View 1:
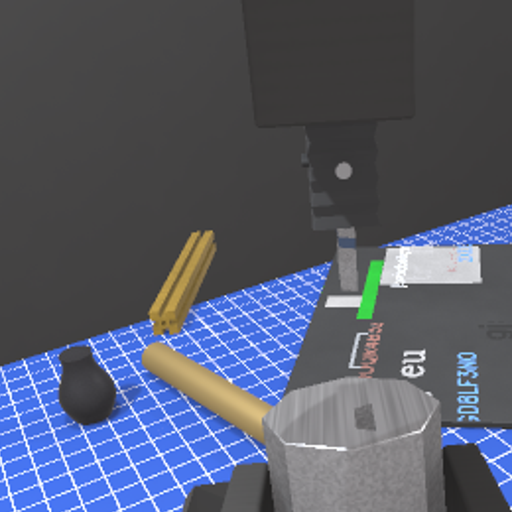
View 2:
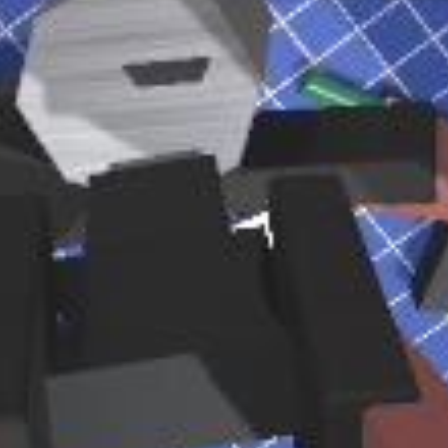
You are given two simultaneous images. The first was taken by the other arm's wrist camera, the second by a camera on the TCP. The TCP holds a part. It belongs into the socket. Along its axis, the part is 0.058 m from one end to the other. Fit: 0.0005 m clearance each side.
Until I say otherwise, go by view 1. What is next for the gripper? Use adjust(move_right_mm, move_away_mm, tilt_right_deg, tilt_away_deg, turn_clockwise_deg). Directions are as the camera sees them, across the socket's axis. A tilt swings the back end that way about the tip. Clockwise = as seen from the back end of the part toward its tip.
adjust(0.8, 2.0, -2, 9, 1)
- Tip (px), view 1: [347, 280]
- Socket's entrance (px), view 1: [364, 417]
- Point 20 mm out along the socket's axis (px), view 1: [356, 329]
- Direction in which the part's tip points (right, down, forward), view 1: [0.07, 0.88, 0.46]
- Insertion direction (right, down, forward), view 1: [0.11, 0.94, 0.32]
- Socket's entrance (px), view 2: [167, 72]
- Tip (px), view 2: [156, 165]
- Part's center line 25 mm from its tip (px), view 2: [162, 249]
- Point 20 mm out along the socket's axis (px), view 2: [150, 127]
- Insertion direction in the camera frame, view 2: [0.15, -0.33, 0.93]
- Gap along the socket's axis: 0.0309 m
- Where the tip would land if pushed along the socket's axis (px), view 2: [180, 76]
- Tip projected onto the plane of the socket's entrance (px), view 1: [361, 421]
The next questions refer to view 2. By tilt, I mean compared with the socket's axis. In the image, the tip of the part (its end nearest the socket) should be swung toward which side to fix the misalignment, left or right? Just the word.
right
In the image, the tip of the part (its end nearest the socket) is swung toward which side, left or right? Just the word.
left
